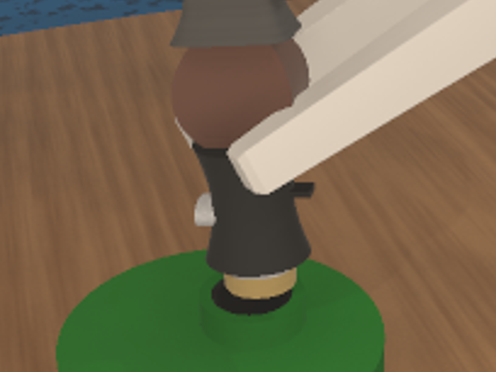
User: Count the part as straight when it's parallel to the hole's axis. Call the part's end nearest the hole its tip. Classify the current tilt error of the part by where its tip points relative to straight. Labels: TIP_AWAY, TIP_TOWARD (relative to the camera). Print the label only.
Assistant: TIP_TOWARD

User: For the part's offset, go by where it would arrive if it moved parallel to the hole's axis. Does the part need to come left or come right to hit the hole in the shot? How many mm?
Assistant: Left, 2 mm

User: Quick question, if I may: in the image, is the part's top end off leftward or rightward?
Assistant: It is off 2.3° leftward.
